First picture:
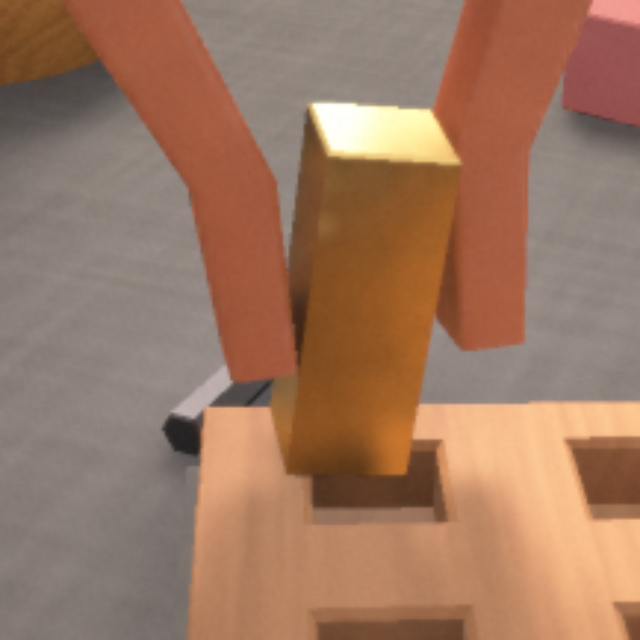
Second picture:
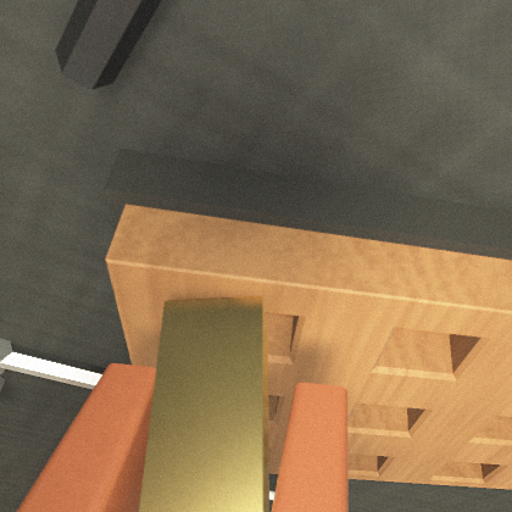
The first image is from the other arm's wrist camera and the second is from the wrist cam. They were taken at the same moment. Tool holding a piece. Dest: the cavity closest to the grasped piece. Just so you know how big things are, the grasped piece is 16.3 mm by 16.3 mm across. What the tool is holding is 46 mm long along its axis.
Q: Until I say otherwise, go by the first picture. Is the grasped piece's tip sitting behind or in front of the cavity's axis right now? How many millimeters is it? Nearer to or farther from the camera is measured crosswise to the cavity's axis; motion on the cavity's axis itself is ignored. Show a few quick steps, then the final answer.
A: The first picture: tip at (335, 444), cavity at (377, 480)
The second picture: tip at (220, 320), cavity at (248, 336)
Let g be the gap along the axis, d the offset away from the first picture's camera, and s the offset to the right in the first picture
s ≈ -5.7 mm
In the first picture it looks 4.8 mm out along the axis: 0.83 g + 0.56 d + 0.01 s = 4.8
In the second picture it looks -2.3 mm out along the axis: 0.88 g - 0.48 d + 0.02 s = -2.3
Solving: g = 1.2 mm, d = 6.8 mm
So: behind, 6.8 mm

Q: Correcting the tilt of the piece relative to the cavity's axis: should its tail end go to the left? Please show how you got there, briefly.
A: Tip at (335, 444)
30 mm back along its center line: (365, 248)
If it were straight, that would be at (337, 246)
The difference has a component of 28.0 px to the right
At about 7.87 px/mm, that's 28.0 / 7.87 = 3.6 mm
Its tail end leans asin(3.6 / 30) = 7° that way, so its tip points to the left
So: yes

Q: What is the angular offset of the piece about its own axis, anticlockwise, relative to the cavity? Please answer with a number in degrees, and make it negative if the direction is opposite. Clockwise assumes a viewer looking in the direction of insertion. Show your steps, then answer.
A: Across its tip, its midline runs from (280, 443) to (389, 445)
Matched to the cavity, that would run from (280, 439) to (390, 449)
So it's rolled about 8° anticlockwise
So: 8
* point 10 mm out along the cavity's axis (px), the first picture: (378, 416)
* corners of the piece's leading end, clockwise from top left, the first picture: (273, 413), (379, 415), (400, 476), (288, 475)
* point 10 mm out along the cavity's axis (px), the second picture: (241, 384)
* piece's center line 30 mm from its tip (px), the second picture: (211, 492)
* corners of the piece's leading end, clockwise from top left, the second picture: (168, 300), (259, 295), (265, 337), (184, 342)
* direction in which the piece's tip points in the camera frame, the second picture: [-0.12, -0.80, 0.58]
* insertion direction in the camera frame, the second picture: [0.00, -0.79, 0.61]
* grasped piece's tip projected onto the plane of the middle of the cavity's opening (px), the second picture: (221, 314)
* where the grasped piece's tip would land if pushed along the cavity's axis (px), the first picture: (335, 451)

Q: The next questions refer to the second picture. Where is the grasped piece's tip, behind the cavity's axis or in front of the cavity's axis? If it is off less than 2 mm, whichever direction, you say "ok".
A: in front

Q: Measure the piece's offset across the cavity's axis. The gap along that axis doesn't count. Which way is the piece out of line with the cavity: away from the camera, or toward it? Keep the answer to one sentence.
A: It is out of line toward the camera.
